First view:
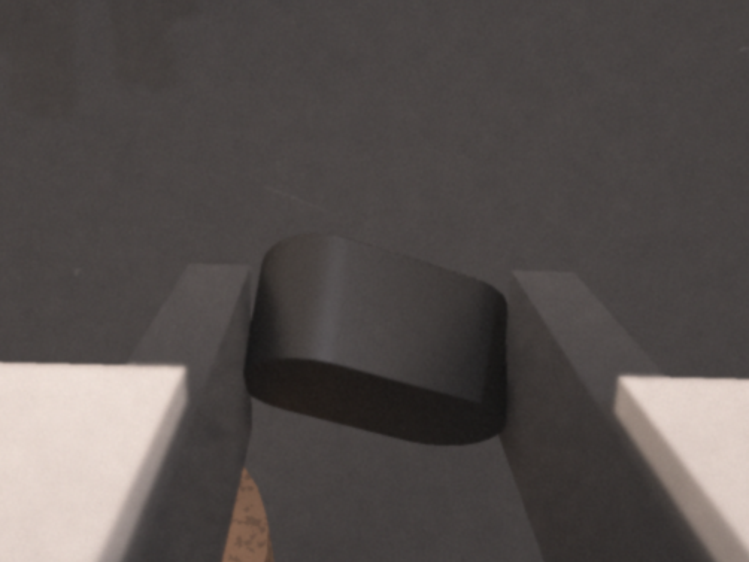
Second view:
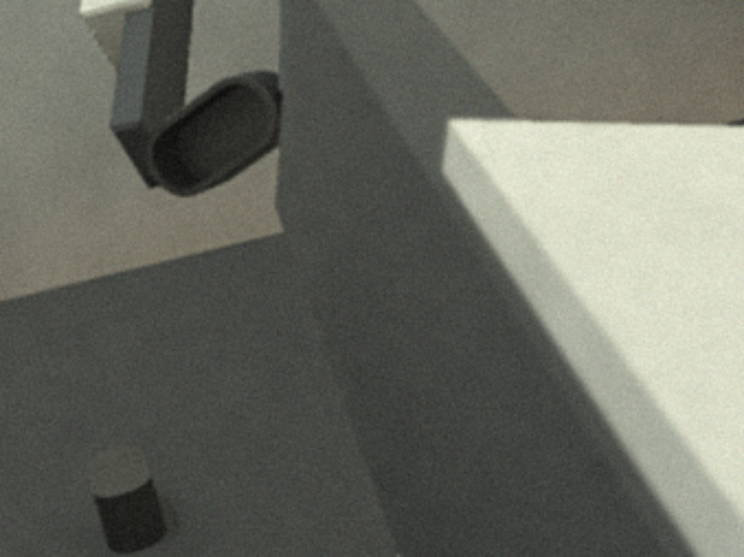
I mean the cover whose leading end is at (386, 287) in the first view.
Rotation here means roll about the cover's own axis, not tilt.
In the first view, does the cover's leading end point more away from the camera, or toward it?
Away
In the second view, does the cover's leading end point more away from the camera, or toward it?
Toward
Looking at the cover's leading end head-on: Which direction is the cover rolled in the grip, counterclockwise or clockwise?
Counterclockwise
